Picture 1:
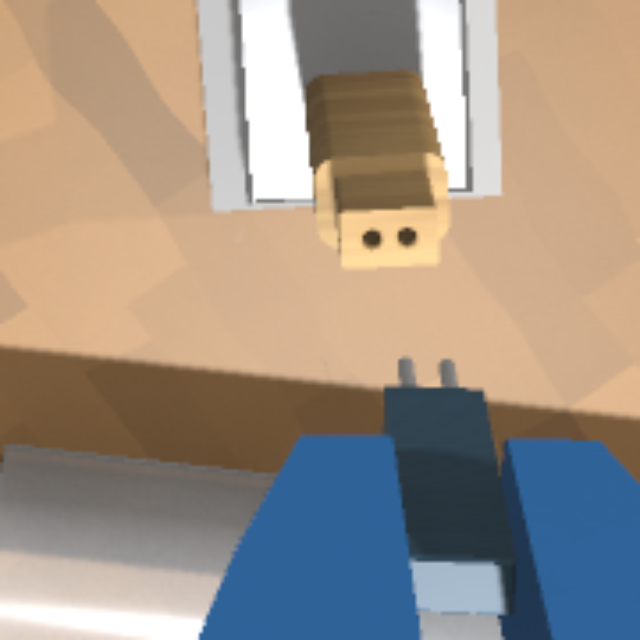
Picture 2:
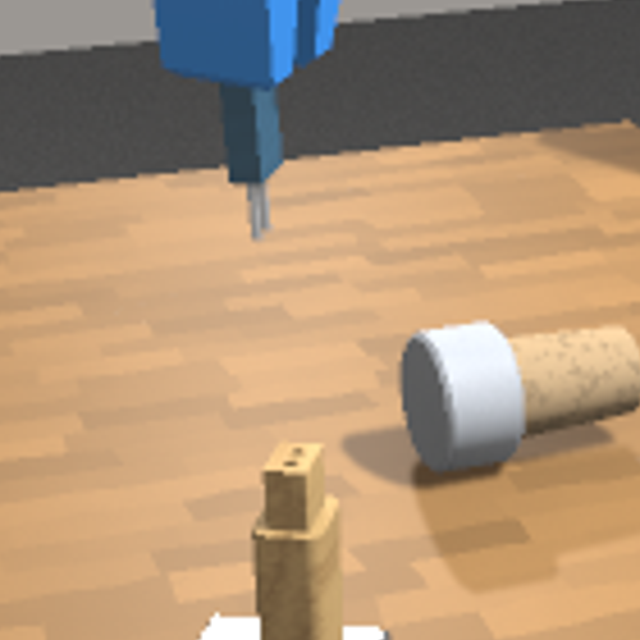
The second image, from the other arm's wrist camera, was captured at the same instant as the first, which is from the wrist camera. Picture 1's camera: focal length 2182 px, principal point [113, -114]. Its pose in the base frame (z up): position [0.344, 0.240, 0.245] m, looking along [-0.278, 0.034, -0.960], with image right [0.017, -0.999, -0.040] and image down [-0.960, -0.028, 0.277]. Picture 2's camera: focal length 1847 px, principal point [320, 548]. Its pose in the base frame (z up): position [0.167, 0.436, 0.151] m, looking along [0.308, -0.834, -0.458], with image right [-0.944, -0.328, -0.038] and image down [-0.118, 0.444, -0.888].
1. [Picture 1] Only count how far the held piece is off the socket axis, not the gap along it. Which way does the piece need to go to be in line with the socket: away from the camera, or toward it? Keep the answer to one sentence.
It needs to go away from the camera.
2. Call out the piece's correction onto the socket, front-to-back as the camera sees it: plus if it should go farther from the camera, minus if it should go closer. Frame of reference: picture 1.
+3 mm
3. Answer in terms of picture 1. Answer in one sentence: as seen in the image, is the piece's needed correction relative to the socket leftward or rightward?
Its needed correction is leftward.
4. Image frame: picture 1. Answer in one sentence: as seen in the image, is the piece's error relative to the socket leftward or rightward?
Its error is rightward.
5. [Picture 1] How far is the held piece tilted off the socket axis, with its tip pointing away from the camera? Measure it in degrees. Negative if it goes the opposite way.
+2
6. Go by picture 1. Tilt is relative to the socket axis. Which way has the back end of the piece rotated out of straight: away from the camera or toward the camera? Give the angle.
Toward the camera, 2°
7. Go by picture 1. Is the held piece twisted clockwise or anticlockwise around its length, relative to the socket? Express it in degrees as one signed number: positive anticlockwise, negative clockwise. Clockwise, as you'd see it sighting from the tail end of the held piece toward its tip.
-5
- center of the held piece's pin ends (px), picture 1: [426, 365]
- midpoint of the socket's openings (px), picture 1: [389, 238]
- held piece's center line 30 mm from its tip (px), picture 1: [453, 558]
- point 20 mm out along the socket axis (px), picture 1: [407, 333]
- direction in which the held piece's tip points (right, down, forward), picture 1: [0.07, -0.25, 0.96]
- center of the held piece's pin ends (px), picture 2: [261, 234]
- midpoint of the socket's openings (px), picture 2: [293, 457]
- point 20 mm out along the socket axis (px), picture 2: [286, 320]
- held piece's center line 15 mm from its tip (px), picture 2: [251, 121]
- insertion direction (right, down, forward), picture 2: [0.04, 0.89, 0.46]
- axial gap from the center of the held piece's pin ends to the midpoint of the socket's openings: 32 mm
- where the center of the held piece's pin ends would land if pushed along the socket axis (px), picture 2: [273, 453]
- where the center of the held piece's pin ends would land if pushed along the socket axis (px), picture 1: [395, 210]
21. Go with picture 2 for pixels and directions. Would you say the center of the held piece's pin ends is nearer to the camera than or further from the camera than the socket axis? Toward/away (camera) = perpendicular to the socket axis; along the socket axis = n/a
further
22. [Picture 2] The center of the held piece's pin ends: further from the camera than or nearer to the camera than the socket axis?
further
